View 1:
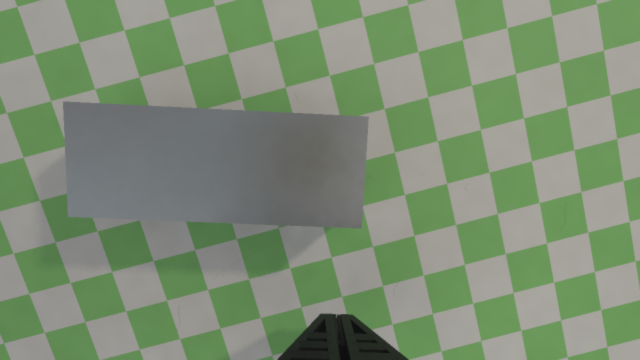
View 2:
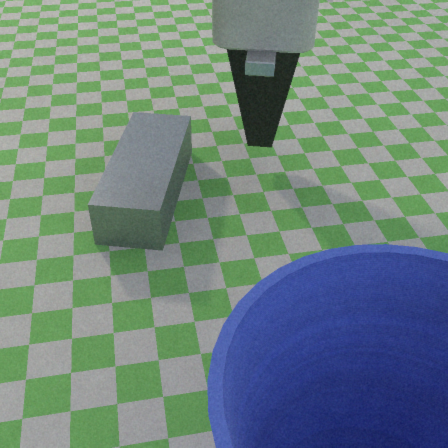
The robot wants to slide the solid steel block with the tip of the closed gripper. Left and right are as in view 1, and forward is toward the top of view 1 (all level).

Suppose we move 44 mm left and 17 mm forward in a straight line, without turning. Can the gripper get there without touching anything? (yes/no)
yes
